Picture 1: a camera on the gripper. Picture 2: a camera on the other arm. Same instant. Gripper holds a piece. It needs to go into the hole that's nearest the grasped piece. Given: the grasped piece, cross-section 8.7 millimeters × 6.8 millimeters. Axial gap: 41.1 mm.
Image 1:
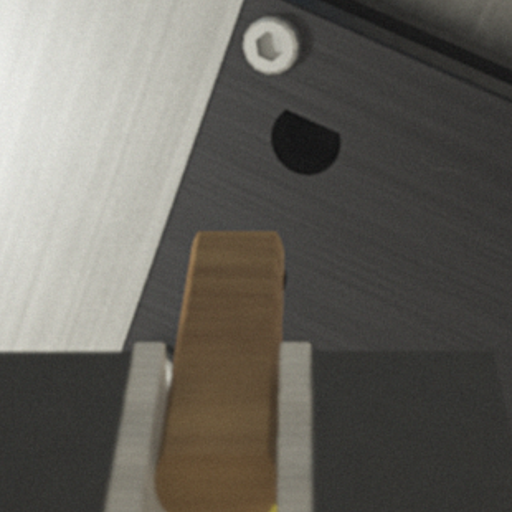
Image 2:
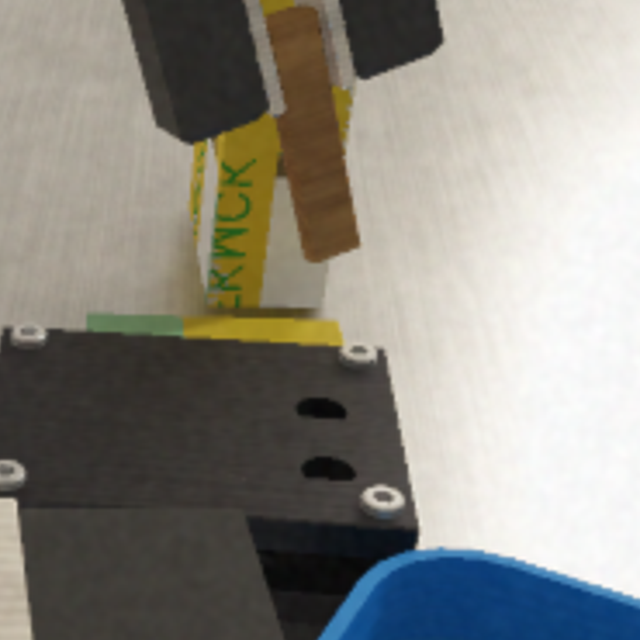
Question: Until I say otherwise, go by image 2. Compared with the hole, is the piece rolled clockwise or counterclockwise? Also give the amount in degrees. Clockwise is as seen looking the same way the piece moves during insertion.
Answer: Counterclockwise, 20°
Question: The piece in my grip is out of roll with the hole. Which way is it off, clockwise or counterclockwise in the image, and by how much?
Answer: Counterclockwise, by 20°.
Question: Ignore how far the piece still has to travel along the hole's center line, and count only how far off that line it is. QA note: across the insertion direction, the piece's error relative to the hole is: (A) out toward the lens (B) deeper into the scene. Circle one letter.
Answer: A
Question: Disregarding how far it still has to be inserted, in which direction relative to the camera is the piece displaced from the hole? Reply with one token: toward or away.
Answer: toward
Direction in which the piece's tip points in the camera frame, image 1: [0.00, -0.46, 0.89]
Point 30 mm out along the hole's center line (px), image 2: (353, 312)
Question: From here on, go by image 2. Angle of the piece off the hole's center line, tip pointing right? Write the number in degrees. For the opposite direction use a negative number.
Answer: 17
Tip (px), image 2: (331, 249)
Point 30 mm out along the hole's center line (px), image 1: (227, 208)
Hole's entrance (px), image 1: (305, 140)
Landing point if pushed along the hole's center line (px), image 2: (299, 472)
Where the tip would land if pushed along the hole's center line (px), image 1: (343, 150)
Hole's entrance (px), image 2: (328, 471)
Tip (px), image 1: (237, 255)
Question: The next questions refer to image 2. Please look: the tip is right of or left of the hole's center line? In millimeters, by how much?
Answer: Left, 4.6 mm
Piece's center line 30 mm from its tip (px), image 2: (295, 66)
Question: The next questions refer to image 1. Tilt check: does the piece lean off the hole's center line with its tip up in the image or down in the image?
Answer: Up
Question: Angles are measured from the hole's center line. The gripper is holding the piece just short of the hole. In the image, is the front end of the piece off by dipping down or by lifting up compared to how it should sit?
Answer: up
